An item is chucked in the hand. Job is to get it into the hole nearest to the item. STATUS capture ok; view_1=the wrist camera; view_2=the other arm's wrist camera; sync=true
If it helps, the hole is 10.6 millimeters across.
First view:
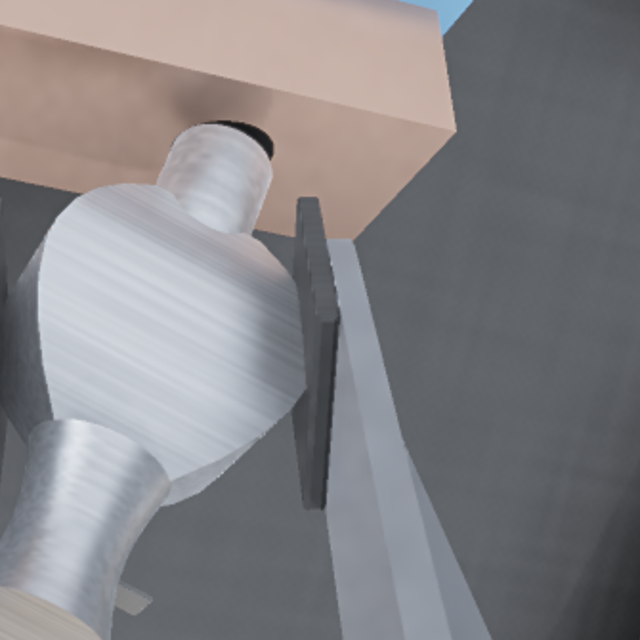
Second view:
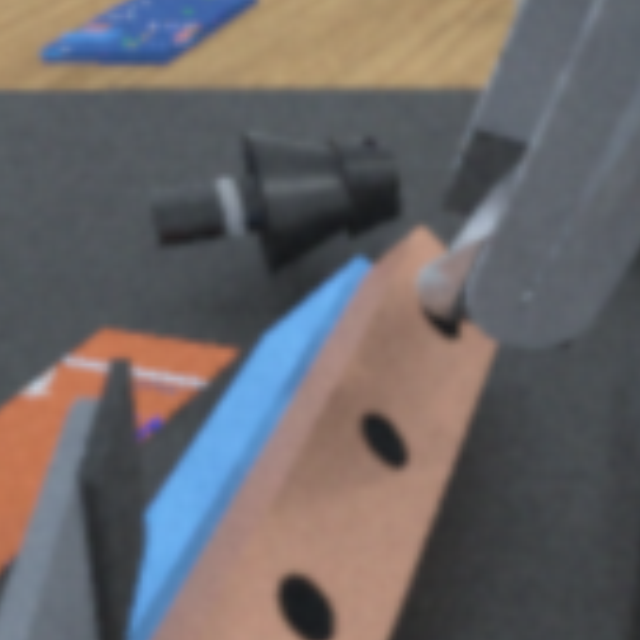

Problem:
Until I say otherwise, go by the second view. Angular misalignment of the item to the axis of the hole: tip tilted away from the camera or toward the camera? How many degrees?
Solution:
away, 19.7°
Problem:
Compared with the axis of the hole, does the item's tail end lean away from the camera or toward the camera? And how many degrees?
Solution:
toward, 19.7°
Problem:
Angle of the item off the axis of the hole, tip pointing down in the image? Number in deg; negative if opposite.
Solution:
-4.6
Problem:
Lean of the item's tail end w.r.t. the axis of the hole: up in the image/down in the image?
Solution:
down
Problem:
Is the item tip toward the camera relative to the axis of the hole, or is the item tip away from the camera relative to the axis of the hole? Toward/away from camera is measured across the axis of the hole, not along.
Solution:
toward
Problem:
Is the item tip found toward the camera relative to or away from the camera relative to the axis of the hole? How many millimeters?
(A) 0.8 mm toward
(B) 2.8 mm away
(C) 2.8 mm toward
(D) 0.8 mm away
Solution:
C
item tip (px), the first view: [223, 159]
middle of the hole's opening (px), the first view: [222, 150]
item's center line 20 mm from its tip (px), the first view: [158, 319]
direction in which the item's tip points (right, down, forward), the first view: [0.33, -0.67, 0.66]
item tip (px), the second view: [438, 291]
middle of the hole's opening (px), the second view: [440, 316]
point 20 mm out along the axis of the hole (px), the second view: [521, 253]
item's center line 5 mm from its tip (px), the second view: [455, 280]
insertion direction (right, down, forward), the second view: [-0.67, 0.57, 0.47]
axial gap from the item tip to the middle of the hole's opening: 4.3 mm
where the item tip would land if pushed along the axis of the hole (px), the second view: [422, 304]
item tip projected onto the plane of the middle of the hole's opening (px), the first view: [221, 123]
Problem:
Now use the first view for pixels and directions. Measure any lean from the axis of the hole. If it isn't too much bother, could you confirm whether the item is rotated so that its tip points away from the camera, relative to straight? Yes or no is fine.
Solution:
Yes
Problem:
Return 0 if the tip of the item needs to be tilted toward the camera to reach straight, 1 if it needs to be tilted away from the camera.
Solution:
0
